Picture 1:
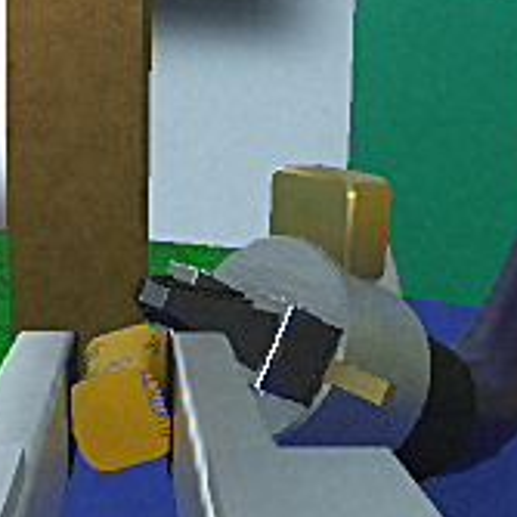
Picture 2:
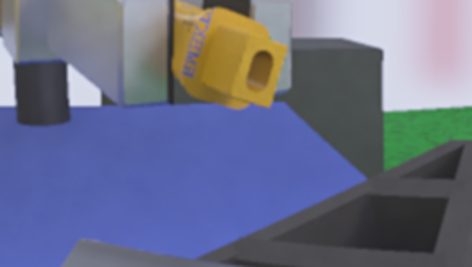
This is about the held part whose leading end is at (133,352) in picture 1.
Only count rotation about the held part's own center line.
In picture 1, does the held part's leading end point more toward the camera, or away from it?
Away

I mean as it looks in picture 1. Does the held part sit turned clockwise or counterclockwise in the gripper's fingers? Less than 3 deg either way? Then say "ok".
Counterclockwise

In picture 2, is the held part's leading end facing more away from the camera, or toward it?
Toward

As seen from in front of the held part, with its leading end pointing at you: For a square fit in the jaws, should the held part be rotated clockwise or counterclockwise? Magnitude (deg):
19 deg counterclockwise
